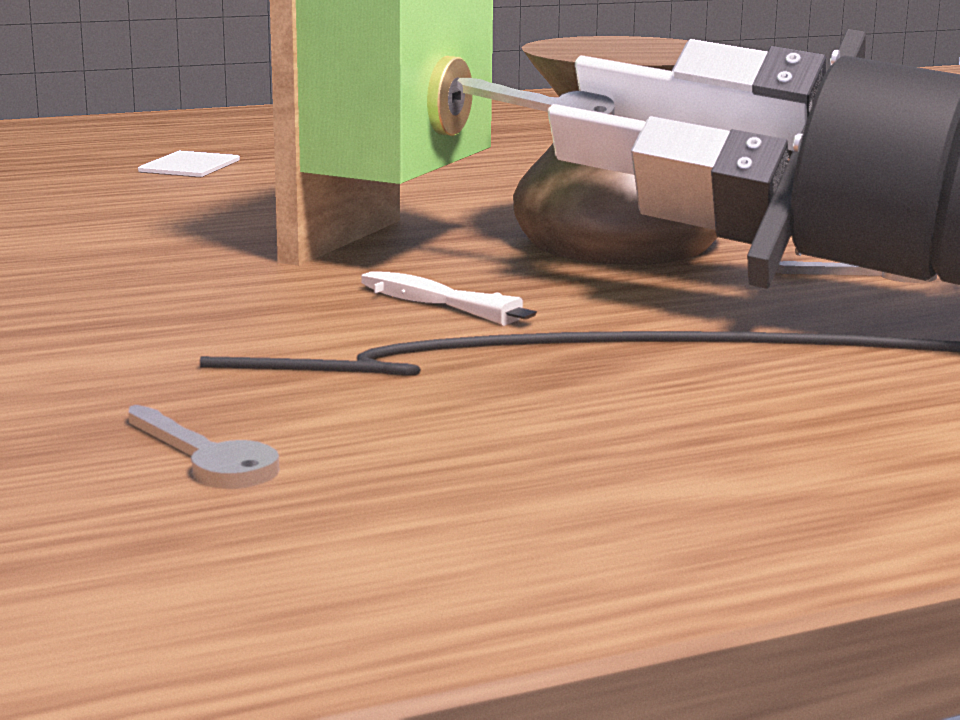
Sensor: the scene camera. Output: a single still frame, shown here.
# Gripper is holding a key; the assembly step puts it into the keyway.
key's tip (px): (458, 82)
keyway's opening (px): (456, 96)
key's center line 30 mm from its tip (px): (544, 102)
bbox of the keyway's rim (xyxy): [451, 90, 460, 103]
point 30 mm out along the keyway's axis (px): (543, 104)
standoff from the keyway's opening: 1.7 mm
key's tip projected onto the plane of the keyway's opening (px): (454, 82)
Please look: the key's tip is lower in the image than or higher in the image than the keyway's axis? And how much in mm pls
higher, 4.3 mm
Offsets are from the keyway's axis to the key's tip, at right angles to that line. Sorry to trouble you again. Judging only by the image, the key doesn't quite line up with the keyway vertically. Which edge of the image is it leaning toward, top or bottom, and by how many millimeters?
Top, 4.3 mm
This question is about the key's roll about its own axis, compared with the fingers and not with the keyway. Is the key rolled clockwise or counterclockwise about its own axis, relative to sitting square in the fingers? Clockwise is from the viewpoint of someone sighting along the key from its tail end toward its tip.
clockwise
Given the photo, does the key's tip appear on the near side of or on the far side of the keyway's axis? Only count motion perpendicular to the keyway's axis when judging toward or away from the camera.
near side
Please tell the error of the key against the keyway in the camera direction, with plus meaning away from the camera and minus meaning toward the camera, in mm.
-2.6 mm
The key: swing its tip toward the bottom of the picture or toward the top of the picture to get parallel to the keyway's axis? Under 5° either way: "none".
down
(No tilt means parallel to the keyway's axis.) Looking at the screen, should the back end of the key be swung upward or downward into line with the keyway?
upward
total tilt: 7°
